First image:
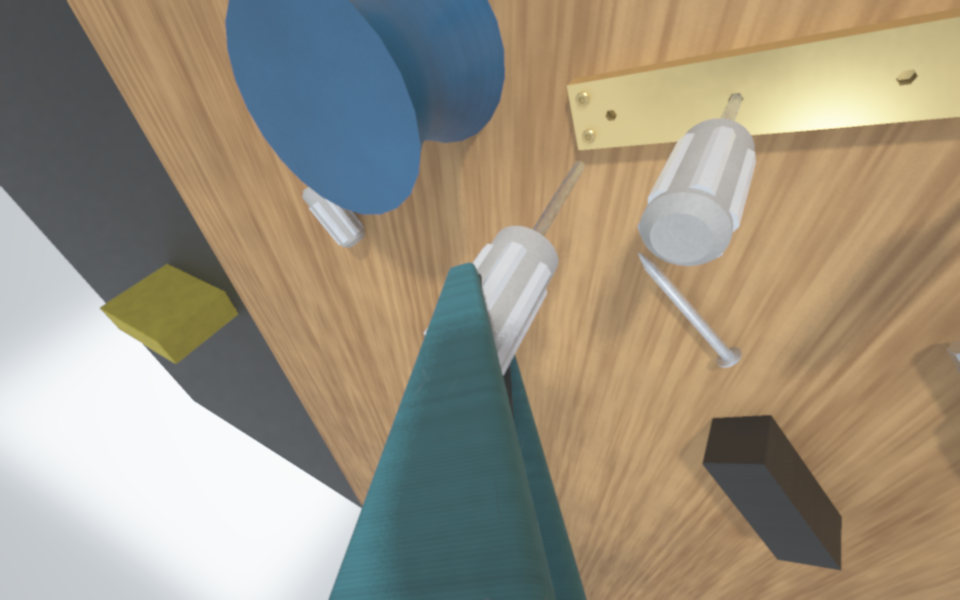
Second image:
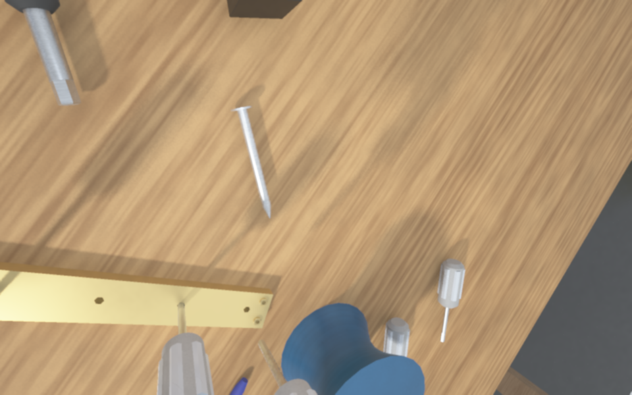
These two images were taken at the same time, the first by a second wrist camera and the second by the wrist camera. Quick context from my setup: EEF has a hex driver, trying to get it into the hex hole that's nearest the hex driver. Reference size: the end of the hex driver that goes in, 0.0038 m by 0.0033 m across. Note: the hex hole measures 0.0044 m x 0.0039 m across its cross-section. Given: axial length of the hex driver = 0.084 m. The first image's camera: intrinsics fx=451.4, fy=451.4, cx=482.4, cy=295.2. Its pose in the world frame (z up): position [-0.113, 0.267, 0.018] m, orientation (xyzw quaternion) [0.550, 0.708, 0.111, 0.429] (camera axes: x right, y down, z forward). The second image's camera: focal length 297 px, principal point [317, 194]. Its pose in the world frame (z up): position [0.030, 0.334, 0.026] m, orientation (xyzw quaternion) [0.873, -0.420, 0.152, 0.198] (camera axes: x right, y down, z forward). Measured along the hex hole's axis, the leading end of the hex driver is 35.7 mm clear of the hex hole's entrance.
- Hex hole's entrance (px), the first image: [611, 115]
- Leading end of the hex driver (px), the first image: [579, 165]
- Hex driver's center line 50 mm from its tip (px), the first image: [515, 270]
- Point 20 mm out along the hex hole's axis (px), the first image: [592, 138]
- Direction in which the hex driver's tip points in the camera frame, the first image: [0.45, -0.70, 0.55]
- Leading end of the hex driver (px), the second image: [261, 342]
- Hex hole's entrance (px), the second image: [246, 309]
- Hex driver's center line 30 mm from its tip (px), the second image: [280, 379]
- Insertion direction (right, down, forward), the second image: [-0.43, -0.22, 0.88]
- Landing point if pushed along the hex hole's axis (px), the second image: [246, 306]
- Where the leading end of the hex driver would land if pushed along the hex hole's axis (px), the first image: [614, 121]
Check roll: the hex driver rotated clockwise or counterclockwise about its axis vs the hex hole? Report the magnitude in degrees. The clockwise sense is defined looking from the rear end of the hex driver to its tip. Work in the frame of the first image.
0 degrees
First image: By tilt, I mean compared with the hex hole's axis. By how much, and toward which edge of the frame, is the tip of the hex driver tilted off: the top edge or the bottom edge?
5° toward the top edge
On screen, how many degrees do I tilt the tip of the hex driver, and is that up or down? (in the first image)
5°, down
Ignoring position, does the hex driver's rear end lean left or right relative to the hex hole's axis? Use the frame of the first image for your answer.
Right
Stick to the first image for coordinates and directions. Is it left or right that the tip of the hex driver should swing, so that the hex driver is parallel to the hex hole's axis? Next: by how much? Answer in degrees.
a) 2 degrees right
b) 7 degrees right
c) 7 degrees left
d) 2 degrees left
a
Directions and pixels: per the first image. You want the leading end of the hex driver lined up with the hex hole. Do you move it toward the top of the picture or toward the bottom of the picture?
Up
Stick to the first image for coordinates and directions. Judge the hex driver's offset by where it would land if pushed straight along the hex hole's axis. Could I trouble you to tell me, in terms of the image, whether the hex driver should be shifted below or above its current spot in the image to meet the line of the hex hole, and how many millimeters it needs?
Above, 1.8 mm
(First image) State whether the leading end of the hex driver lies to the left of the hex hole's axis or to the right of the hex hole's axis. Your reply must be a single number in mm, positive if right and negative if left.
+1.6
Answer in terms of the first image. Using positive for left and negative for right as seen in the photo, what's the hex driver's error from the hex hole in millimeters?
-1.6 mm
